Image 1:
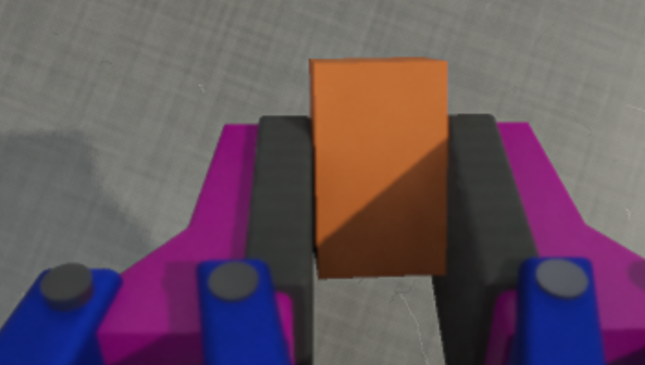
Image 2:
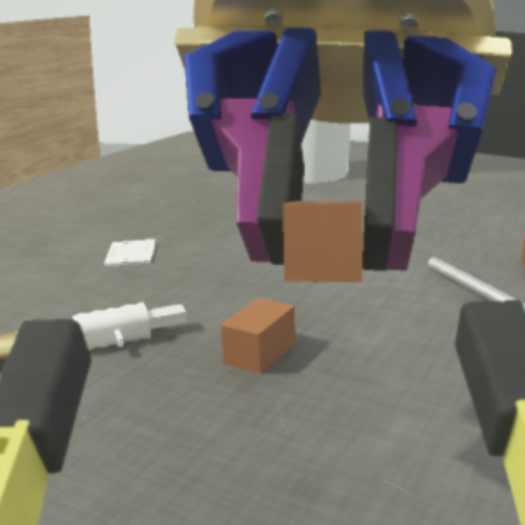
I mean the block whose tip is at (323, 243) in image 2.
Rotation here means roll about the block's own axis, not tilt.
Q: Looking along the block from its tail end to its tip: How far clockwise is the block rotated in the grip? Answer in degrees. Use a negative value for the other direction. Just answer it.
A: 3

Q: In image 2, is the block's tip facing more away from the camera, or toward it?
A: Toward

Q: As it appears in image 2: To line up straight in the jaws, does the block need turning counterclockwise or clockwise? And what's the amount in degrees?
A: Clockwise, 3°
